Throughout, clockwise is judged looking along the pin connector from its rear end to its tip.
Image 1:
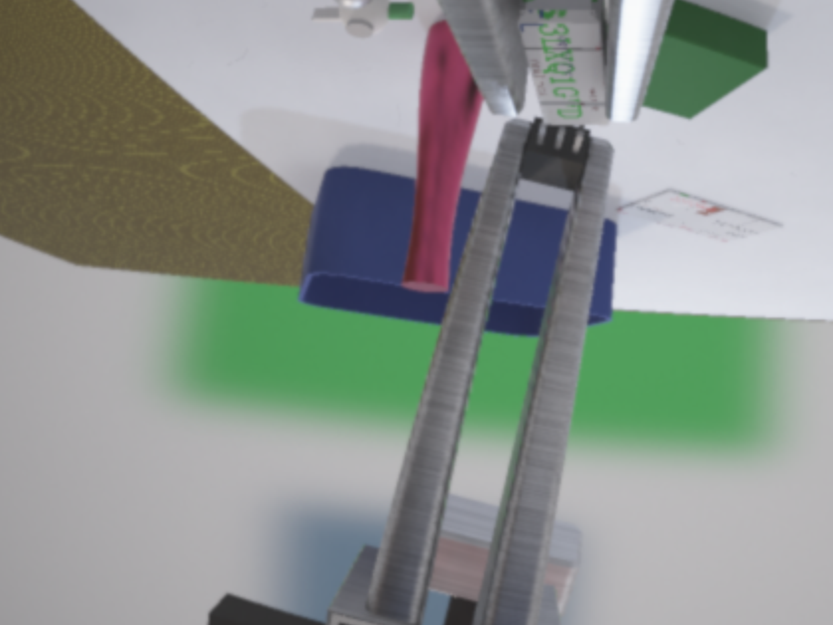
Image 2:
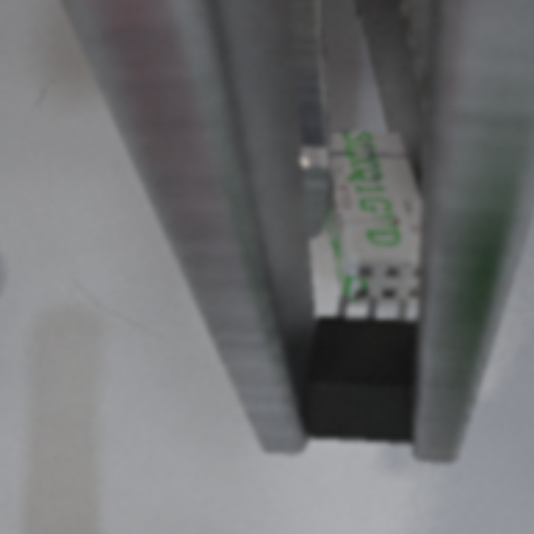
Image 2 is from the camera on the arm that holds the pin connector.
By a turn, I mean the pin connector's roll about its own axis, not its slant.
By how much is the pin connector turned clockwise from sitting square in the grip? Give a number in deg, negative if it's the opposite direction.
0.0
